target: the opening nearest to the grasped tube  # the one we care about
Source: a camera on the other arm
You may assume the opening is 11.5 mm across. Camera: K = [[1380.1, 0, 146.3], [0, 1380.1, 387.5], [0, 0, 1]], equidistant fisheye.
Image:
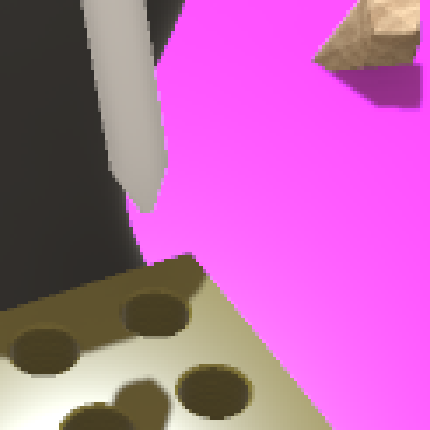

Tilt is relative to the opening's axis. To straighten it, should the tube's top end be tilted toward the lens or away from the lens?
Toward the lens, 9 degrees.
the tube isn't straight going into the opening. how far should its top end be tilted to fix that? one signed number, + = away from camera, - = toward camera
-9°
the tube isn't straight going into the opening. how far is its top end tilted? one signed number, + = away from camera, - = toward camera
+9°
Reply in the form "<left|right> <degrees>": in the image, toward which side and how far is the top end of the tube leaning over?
left 9
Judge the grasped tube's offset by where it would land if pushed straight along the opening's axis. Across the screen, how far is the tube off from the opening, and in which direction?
1.9 mm to the left
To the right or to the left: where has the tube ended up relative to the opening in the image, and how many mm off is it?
To the left, 1.9 mm
